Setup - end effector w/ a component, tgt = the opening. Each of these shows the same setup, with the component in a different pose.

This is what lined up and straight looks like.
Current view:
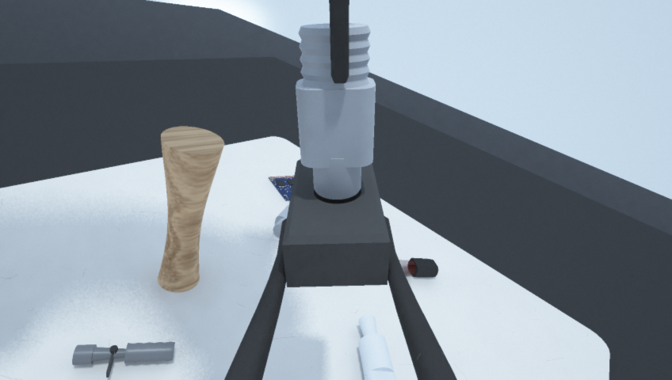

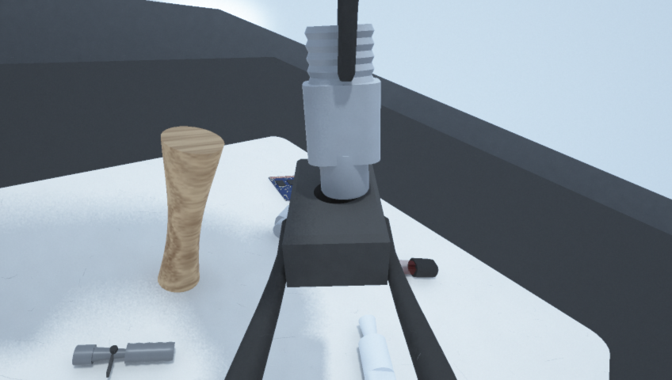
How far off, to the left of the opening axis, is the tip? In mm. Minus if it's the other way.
-2.5
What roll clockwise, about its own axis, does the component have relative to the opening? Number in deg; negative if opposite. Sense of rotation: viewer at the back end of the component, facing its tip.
0
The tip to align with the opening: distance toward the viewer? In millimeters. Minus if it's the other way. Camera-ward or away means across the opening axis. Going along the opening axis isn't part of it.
-1.3
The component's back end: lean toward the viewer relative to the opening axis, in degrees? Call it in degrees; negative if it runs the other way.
-6
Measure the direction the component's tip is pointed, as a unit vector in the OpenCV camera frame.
[0.04, 0.91, 0.40]

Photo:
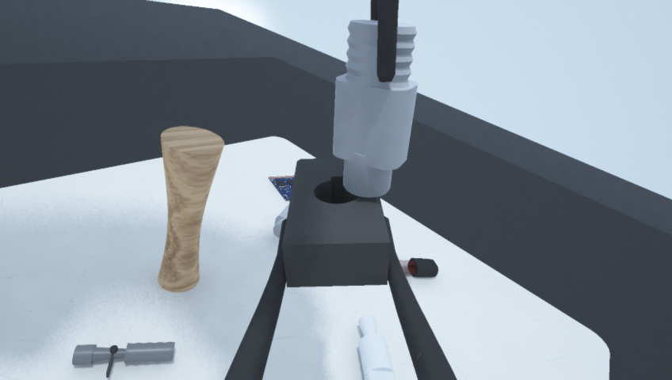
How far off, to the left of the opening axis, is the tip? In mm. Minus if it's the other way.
-9.6
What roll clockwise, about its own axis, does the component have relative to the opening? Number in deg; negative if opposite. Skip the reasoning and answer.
+31
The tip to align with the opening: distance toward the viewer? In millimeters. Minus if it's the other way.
+0.6
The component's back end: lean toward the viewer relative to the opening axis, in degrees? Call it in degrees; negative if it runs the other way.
0
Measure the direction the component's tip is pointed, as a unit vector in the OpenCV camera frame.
[-0.04, 0.87, 0.50]

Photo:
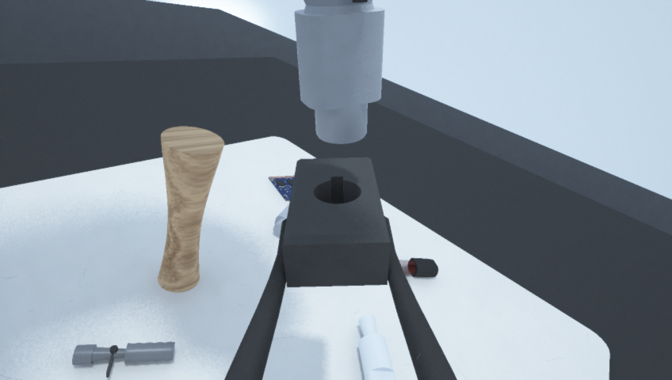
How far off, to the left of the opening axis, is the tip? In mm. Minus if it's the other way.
-1.5
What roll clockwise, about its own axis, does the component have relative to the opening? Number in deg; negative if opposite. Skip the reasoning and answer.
-24
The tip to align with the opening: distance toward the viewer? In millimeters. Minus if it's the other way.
+0.9
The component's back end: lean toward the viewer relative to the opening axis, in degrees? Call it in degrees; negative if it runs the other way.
+3
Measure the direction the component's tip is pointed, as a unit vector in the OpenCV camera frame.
[0.02, 0.84, 0.54]

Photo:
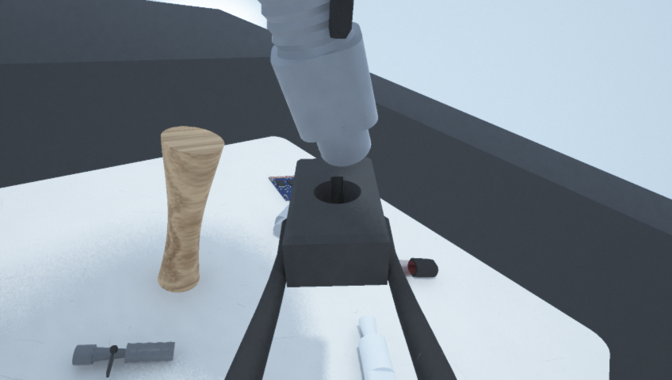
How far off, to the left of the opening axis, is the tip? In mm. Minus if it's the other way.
-2.9
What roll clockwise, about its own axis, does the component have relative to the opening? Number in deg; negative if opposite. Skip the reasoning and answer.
-1
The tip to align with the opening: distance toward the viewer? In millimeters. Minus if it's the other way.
-2.6
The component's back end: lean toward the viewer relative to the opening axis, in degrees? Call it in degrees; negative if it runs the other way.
+17
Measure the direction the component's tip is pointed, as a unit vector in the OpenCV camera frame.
[0.23, 0.66, 0.71]

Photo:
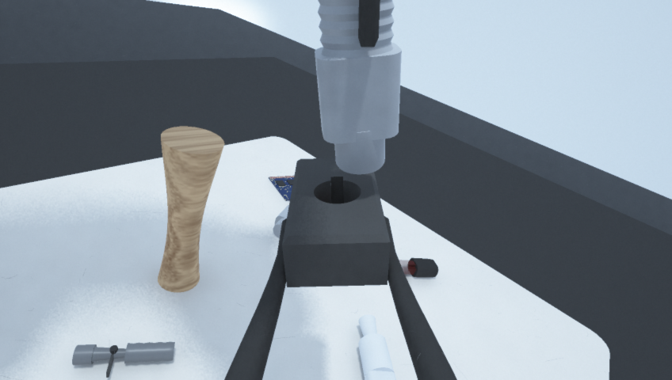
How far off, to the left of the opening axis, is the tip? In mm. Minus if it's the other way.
-7.4
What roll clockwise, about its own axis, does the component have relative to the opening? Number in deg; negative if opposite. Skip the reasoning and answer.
-6
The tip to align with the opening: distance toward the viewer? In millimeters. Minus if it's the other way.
+0.3
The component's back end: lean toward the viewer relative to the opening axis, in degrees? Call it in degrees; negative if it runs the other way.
+5
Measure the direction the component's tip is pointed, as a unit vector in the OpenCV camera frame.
[0.06, 0.82, 0.57]
